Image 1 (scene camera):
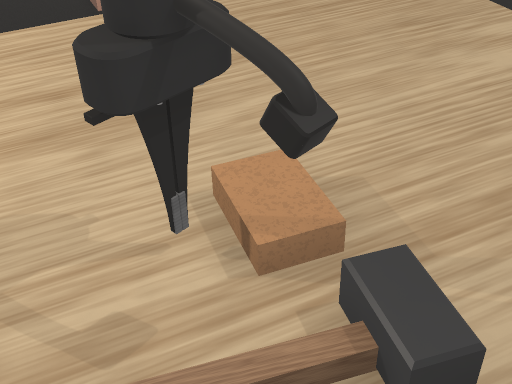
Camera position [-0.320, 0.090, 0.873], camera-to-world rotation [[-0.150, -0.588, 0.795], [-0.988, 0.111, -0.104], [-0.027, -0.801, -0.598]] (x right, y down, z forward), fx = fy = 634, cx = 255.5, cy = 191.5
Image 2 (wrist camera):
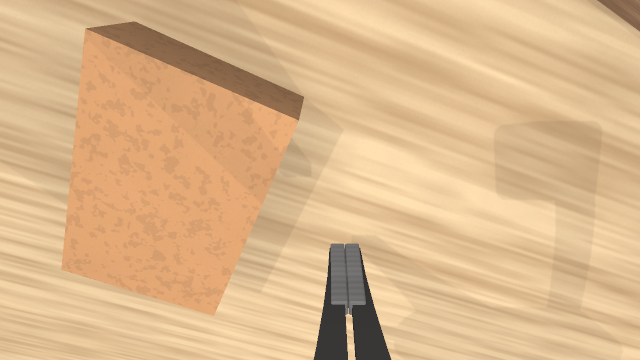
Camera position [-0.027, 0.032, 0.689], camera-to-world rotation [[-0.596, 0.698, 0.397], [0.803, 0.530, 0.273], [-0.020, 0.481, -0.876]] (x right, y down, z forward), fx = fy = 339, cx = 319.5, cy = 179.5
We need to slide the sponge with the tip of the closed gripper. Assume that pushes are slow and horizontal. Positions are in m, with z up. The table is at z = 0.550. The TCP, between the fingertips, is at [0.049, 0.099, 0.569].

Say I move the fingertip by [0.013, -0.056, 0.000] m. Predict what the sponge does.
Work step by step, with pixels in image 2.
The push goes from [344, 249] to [221, 205].
In image 2, it goes mostly left.
The center of mass is at [178, 186]. Projected to the push's height, it's at [175, 190].
The push's line passes through the center of mass.
Pushing left, through the center of mass, slides it with almost no turn.
Answer: It slides along with almost no turn.

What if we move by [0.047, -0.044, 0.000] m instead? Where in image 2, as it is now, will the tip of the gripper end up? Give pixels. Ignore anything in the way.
[210, 266]

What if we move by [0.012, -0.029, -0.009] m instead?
[278, 222]

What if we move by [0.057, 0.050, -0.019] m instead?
[348, 326]

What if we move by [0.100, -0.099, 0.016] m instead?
[34, 306]

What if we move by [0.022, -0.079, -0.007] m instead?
[168, 183]
